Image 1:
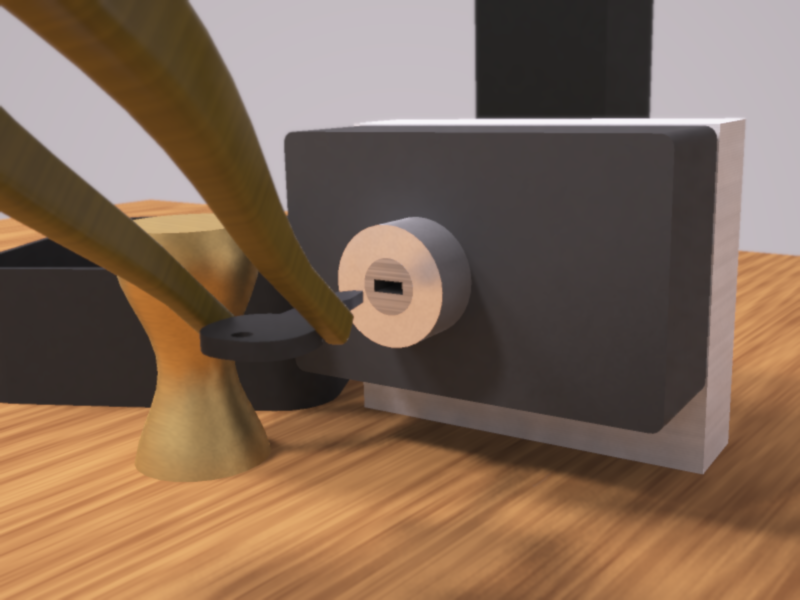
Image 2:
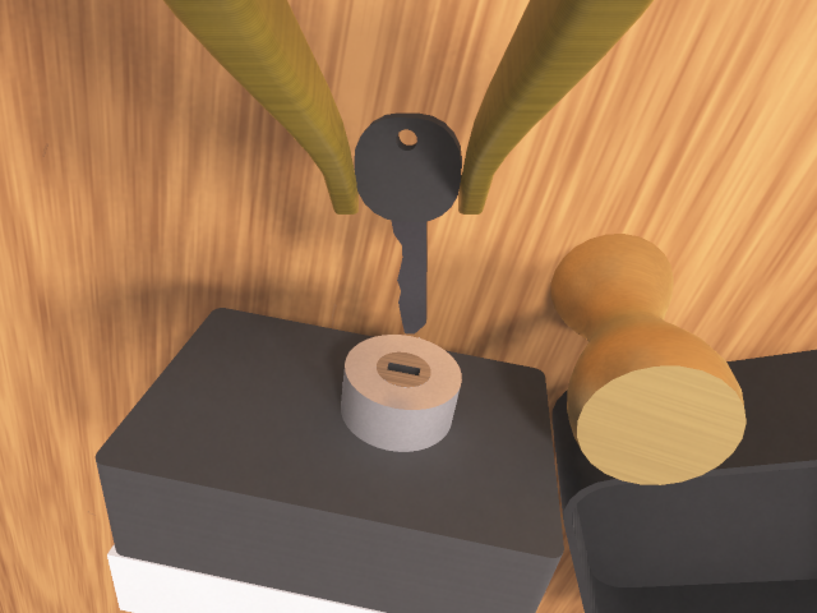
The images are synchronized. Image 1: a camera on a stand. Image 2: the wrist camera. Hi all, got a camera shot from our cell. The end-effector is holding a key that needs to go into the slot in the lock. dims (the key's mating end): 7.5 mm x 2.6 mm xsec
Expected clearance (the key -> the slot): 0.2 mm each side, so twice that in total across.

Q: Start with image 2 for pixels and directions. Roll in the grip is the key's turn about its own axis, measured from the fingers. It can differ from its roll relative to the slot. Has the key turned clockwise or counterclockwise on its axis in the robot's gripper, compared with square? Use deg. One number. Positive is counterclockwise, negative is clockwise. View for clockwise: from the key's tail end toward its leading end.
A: -8
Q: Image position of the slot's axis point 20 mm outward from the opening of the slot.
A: [415, 300]
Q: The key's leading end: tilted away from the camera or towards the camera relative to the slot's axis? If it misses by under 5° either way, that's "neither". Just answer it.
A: neither
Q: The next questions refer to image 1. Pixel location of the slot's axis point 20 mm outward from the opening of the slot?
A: [336, 304]
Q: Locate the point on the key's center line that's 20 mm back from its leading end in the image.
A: [313, 315]
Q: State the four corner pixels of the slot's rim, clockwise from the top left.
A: [373, 279], [402, 282], [403, 295], [374, 291]
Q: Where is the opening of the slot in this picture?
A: [388, 286]
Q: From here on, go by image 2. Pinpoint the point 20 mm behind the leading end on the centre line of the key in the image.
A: [409, 254]
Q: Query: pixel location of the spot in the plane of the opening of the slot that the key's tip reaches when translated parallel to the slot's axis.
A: [403, 369]
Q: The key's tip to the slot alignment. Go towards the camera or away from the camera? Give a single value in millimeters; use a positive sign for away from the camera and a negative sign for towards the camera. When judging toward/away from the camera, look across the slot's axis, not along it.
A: 0
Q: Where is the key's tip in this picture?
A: [410, 330]
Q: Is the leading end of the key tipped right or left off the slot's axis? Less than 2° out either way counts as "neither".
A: right
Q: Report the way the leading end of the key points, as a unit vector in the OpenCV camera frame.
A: [0.01, 0.84, 0.54]
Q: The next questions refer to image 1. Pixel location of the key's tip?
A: [358, 296]
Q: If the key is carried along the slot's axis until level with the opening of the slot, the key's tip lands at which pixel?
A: [388, 286]
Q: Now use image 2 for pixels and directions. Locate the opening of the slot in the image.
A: [403, 369]
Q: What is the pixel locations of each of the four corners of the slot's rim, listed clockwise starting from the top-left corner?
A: [388, 362], [420, 368], [419, 376], [386, 369]
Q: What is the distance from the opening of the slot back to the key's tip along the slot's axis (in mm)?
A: 12
